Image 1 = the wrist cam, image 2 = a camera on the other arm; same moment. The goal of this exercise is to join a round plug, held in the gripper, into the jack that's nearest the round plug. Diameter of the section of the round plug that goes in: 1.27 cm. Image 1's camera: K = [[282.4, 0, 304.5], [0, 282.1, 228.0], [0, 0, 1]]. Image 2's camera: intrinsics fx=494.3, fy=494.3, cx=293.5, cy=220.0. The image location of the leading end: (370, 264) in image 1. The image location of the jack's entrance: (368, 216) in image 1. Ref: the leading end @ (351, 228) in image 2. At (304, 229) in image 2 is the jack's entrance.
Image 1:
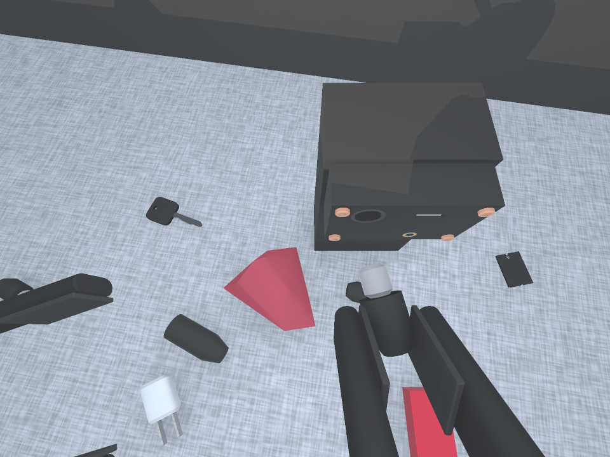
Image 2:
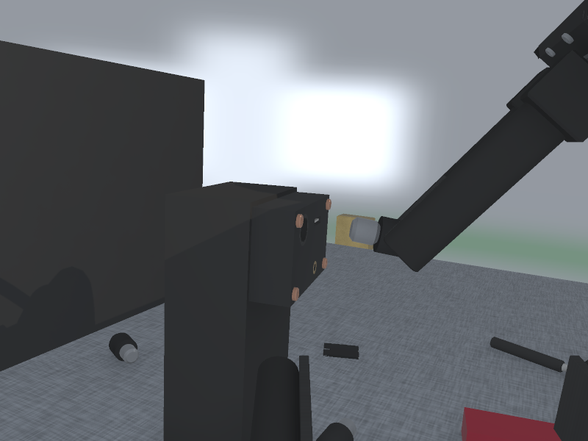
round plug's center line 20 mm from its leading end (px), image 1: (384, 309)
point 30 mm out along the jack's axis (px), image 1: (373, 277)
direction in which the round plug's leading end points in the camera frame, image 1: [-0.25, -0.95, 0.19]
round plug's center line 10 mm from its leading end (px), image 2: (370, 232)
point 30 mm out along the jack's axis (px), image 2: (360, 235)
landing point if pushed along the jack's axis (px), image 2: (303, 223)
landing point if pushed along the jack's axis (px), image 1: (366, 213)

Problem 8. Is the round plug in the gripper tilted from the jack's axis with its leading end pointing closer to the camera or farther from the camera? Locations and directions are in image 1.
closer

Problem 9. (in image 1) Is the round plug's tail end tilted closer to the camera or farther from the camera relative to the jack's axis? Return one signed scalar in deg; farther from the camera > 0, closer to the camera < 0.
12

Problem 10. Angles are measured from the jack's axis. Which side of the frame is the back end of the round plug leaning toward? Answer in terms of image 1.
Right

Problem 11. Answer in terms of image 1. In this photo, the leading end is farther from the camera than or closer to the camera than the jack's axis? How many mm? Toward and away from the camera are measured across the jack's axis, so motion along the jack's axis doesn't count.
4.0 mm closer

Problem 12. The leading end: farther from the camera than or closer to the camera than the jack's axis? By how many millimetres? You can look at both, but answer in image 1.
4.0 mm closer
